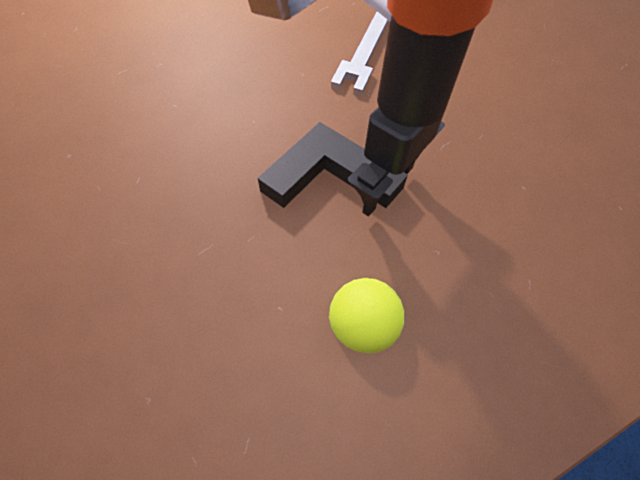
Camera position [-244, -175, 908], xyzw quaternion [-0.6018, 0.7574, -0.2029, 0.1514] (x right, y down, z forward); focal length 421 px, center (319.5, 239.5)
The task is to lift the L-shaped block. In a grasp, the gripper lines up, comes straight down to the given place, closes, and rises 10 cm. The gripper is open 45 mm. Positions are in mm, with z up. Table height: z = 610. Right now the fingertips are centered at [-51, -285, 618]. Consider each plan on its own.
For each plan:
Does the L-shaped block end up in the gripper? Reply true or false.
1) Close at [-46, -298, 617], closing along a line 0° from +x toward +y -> false
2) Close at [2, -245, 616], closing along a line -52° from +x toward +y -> false
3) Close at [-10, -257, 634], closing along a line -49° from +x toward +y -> false
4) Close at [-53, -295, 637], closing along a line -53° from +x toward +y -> false
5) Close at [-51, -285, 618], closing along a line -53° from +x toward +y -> true
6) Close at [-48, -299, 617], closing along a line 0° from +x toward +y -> false
